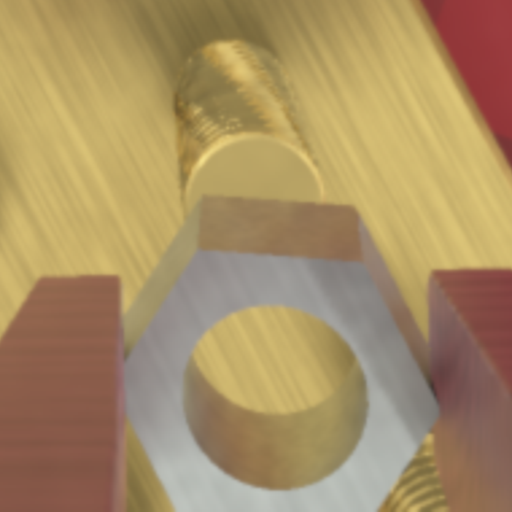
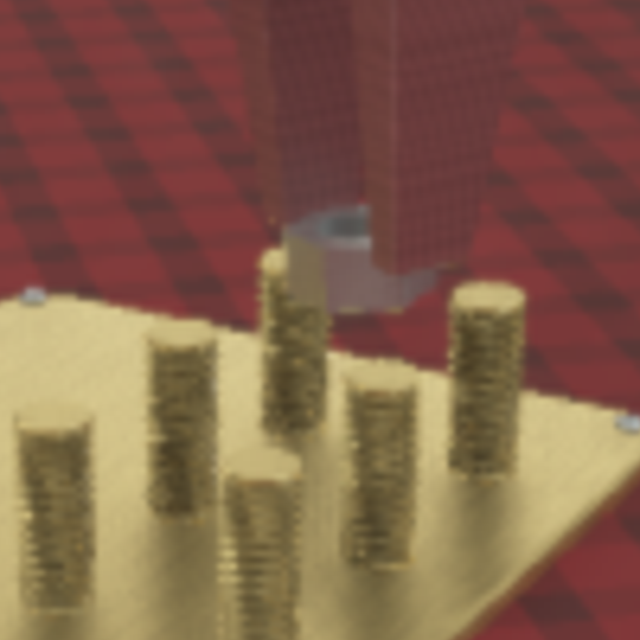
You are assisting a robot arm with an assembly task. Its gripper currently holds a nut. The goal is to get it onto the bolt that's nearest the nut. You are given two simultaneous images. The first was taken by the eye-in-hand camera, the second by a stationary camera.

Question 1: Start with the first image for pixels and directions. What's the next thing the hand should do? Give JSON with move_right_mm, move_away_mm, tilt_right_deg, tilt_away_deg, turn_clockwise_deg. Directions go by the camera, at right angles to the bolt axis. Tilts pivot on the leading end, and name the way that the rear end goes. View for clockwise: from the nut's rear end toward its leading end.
{"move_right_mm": 0.5, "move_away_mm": -3.3, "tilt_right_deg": 5, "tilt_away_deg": -1, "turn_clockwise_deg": 0}
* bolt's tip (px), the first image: (255, 206)
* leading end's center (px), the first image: (273, 328)
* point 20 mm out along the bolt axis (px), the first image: (281, 331)
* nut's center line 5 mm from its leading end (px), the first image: (274, 368)
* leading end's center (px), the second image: (362, 291)
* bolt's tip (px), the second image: (381, 373)
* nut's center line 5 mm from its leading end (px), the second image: (359, 252)
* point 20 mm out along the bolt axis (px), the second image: (384, 222)
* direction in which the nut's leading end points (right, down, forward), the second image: [0.09, 0.94, 0.32]
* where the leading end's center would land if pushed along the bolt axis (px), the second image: (360, 379)
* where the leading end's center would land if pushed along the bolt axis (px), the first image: (258, 255)

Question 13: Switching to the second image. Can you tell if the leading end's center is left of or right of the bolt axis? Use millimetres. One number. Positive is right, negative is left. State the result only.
-2.6

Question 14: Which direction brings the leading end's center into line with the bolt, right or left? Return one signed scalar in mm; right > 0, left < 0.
2.6
